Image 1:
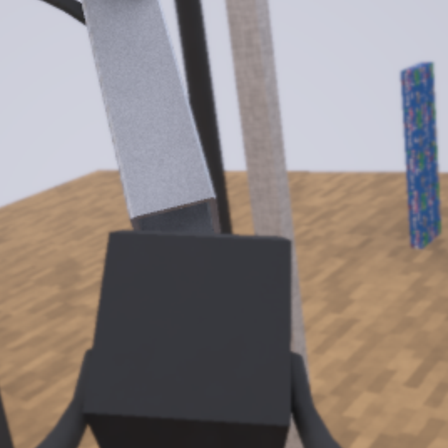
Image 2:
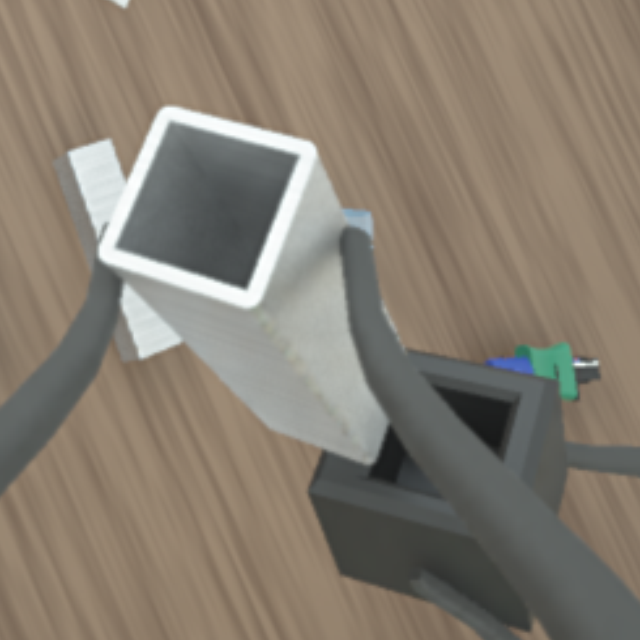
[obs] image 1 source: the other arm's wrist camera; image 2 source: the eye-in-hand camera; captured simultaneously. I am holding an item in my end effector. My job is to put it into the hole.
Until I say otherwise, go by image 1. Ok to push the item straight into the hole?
Not yet. Tilt the item's rear end 17° right and 4° farther from the camera, pivoting on its tip. Roll it 4° counterclockwise, as seen from its rear end. Move the item 5.6 mm right and 14.4 mm closer to the camera. Then guide it straight in.

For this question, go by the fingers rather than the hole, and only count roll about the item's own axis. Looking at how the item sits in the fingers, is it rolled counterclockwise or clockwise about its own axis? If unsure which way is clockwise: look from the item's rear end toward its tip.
Clockwise
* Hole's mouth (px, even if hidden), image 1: (198, 272)
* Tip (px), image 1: (177, 226)
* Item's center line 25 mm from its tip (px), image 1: (155, 139)
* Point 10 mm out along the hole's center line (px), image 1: (201, 231)
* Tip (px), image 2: (337, 391)
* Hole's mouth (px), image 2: (439, 434)
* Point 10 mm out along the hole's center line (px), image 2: (433, 405)
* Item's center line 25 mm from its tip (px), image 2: (310, 351)
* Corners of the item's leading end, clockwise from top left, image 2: (303, 320), (410, 355), (373, 467), (264, 426)
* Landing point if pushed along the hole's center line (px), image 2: (356, 448)
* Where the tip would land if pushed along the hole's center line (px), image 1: (170, 301)
